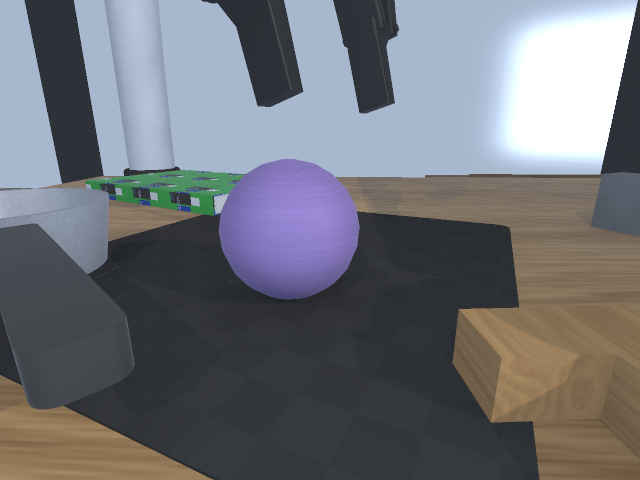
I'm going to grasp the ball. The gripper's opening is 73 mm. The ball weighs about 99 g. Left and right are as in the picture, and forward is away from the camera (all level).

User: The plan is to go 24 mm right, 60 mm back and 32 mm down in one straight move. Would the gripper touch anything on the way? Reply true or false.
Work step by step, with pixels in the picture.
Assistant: Path of the gripper's tip: (336, 104) to (410, 186)
Height above the table: 93 mm to 61 mm
Nothing is in the way.
Answer: false
